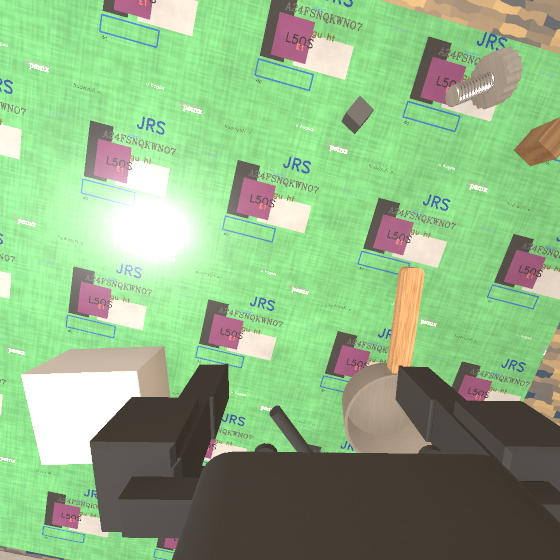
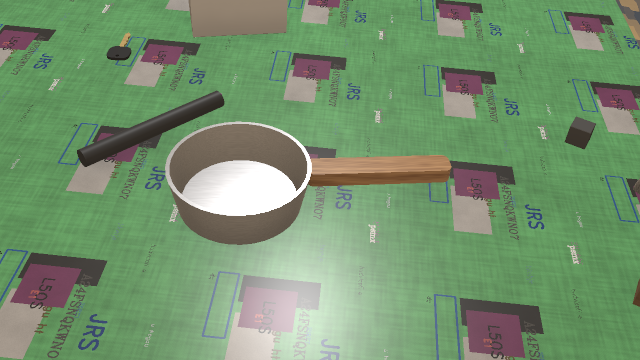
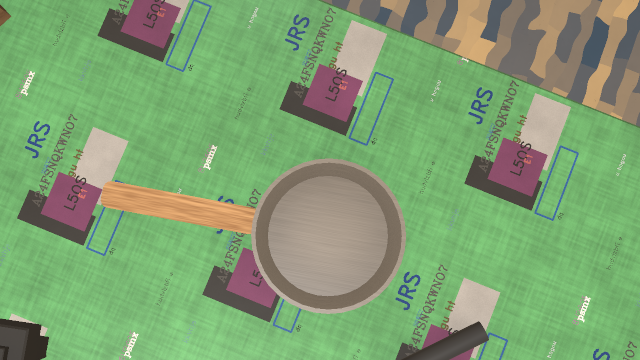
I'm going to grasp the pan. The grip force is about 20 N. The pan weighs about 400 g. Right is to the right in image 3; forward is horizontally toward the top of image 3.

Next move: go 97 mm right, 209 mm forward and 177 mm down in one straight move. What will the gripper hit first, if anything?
Nothing
